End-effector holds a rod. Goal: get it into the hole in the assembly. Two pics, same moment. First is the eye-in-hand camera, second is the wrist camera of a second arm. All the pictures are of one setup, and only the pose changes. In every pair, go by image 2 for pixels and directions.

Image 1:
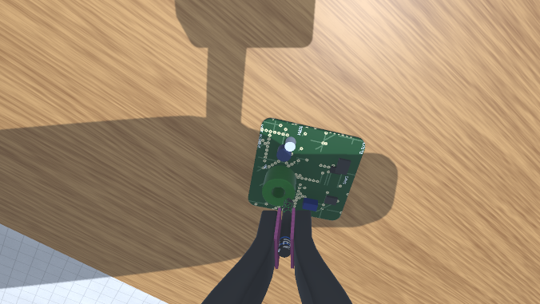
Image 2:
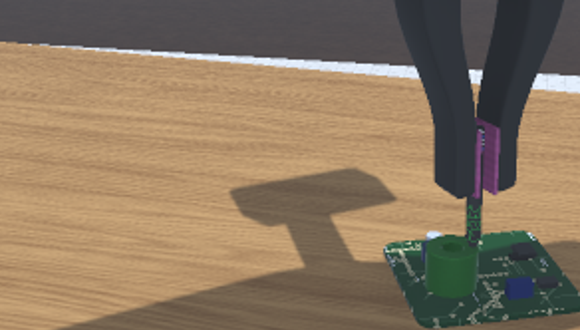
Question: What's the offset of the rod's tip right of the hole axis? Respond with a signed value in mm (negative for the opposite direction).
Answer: 6
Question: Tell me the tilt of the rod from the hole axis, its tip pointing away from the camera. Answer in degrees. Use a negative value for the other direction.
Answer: -4
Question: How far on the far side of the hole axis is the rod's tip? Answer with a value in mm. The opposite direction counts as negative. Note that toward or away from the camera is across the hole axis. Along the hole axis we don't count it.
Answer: 0
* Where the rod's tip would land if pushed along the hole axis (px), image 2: x=472, y=247

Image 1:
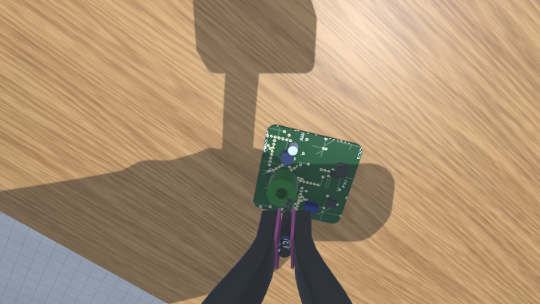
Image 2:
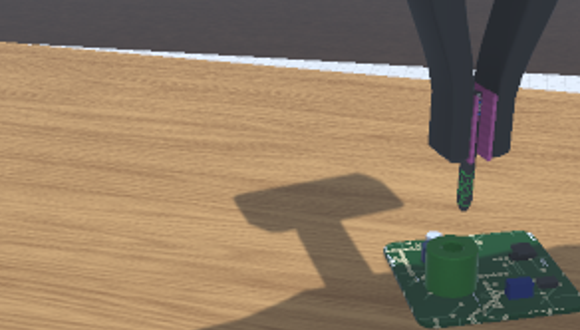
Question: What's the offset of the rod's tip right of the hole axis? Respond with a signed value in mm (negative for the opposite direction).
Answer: 3
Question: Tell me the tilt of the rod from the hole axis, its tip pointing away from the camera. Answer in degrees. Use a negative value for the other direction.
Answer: -1
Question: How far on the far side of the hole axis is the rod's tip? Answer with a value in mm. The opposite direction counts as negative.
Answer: 5
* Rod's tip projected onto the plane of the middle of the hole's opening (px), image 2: x=461, y=239

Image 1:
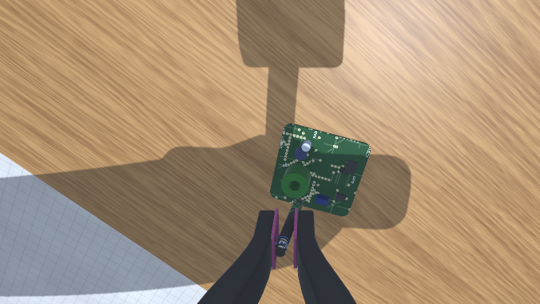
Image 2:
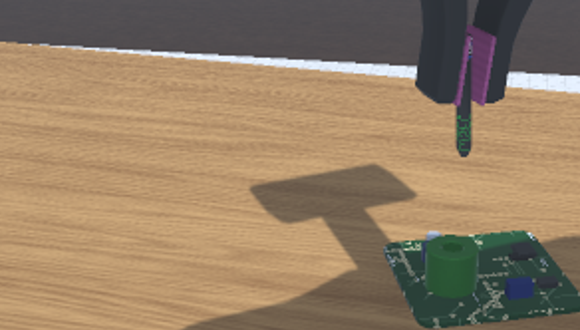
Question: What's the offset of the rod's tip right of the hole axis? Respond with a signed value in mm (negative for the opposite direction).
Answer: 2
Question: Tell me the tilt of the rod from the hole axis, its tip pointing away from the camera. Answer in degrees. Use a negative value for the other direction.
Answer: 2
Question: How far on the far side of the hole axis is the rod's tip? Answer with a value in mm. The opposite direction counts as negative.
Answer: 9
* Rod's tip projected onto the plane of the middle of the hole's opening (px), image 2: x=460, y=232
